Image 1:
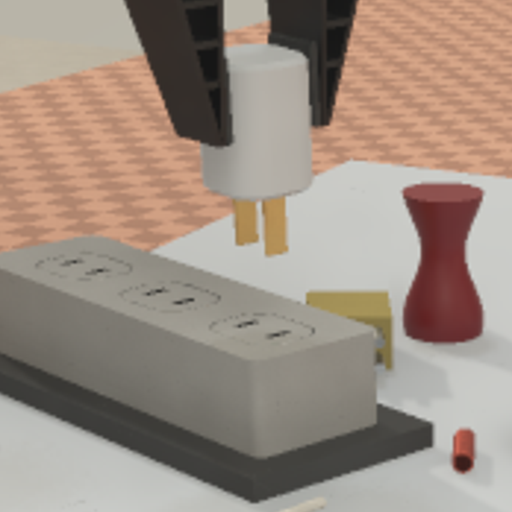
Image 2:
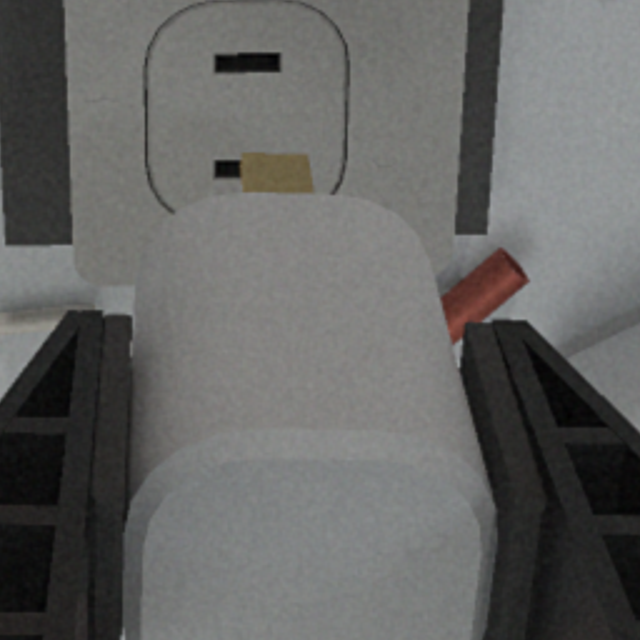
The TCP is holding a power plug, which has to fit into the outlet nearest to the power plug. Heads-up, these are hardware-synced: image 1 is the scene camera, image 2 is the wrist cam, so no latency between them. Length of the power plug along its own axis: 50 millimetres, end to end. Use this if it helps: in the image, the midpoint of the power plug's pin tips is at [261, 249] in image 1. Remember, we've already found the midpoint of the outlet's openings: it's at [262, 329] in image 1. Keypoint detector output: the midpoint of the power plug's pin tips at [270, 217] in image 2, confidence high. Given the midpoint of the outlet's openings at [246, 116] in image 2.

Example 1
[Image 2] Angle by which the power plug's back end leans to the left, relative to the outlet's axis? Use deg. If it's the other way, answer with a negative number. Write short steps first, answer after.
Tip at [270, 217]
30 mm back along its center line: [290, 413]
If it were straight, that would be at [300, 409]
The difference has a component of 10.6 px to the left
At about 12.75 px/mm, that's 10.6 / 12.75 = 0.8 mm
Its back end leans asin(0.8 / 30) = 2° that way, so its tip points to the right
Answer: +2
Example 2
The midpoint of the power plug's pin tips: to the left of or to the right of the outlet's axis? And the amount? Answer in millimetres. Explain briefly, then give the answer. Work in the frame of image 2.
Tip at [270, 217], outlet at [246, 116]
Gap along the axis ≈ 21.4 mm
Pushed straight in, it lands at [254, 117]
Its miss has a component of 7.9 px to the right
Scale that way ≈ 9.28 px/mm
Offset = 7.9 / 9.28 = 0.9 mm
Answer: Right, 0.9 mm
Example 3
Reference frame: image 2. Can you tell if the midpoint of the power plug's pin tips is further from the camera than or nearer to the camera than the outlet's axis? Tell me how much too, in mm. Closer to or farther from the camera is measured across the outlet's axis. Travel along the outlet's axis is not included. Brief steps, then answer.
Image 2: tip at [270, 217], outlet at [246, 116]
Image 1: tip at [261, 249], outlet at [262, 329]
Let g be the gap along the axis, d the offset away from image 2's camera, and s the offset to the right in image 2
s ≈ 0.8 mm
In image 2 it looks 9.8 mm out along the axis: 0.45 g + 0.89 d = 9.8
In image 1 it looks 20.6 mm out along the axis: 0.96 g - 0.2 d + 0.21 s = 20.6
Solving: g = 21.3 mm, d = 0.2 mm
Answer: Further, 0.2 mm
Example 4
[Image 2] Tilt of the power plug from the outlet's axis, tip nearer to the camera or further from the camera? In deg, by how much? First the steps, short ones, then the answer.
Tip at [270, 217]
30 mm back along its center line: [290, 413]
If it were straight, that would be at [300, 409]
The difference has a component of 2.4 px further from the camera
At about 10.59 px/mm, that's 2.4 / 10.59 = 0.2 mm
Its back end leans asin(0.2 / 30) = 0° that way
Answer: 0°
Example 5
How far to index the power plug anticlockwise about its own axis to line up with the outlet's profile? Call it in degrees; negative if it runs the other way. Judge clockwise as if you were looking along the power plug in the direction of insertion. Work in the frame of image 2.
+2
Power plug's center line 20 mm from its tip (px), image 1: [257, 172]
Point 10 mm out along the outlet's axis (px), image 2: [253, 160]
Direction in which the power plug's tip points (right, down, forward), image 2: [-0.03, -0.38, 0.93]
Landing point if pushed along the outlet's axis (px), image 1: [265, 328]
